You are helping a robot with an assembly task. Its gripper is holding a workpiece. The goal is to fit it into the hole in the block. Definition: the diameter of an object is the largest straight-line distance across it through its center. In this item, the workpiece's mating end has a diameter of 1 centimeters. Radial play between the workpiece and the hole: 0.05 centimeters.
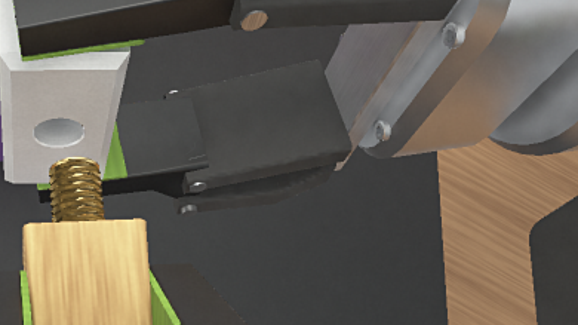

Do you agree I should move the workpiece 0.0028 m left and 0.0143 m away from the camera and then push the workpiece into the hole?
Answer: Not yet. Tilt the workpiece's back end 3 degrees towards the camera, pivoting on its tip. Then make that move, and push it straight in.
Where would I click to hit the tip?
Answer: (74, 168)
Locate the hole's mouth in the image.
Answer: (58, 133)
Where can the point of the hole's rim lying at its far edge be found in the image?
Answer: (59, 146)
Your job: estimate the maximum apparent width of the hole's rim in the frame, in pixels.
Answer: 50
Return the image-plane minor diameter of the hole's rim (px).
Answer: 28
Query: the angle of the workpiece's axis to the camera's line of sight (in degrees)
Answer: 63
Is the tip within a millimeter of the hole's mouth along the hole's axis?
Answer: no
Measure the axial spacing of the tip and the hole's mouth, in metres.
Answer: 0.0174
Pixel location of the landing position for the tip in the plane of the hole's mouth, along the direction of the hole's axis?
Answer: (70, 93)
